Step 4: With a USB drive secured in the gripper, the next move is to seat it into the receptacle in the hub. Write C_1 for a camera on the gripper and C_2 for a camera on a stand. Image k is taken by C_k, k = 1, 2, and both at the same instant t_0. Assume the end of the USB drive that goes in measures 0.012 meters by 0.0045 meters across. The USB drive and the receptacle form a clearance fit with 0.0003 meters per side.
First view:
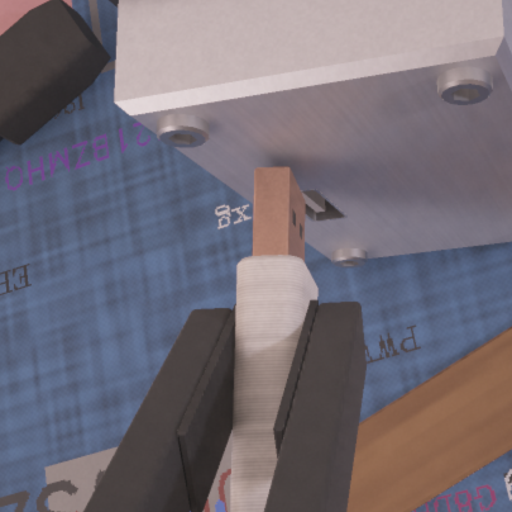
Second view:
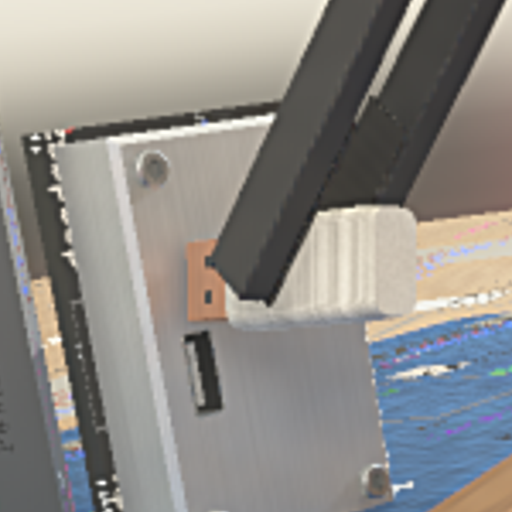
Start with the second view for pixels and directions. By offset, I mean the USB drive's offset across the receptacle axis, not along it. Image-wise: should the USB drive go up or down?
Down
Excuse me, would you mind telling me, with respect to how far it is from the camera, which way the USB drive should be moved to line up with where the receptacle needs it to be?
Farther from the camera
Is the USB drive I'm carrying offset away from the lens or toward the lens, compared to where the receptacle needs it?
It's offset toward the lens.
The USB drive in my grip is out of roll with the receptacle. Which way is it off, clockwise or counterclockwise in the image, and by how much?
Clockwise, by 13°.
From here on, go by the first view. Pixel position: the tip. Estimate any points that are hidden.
(280, 184)
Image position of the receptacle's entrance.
(314, 206)
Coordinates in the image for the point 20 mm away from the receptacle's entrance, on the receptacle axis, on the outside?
(316, 343)
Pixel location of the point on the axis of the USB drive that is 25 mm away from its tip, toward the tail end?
(277, 374)
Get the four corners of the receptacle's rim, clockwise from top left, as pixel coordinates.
(280, 194), (314, 189), (346, 217), (314, 221)
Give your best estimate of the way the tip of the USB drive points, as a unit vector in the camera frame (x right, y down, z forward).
[-0.03, -0.96, 0.28]
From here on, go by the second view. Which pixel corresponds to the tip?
(198, 283)
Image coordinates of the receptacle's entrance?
(203, 373)
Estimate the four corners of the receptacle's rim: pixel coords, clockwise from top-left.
(183, 335), (209, 330), (223, 409), (197, 416)
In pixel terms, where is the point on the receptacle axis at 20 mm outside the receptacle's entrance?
(286, 371)
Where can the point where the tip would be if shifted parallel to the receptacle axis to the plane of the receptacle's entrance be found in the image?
(191, 283)
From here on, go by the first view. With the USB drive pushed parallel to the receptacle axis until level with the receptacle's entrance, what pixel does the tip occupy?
(280, 172)
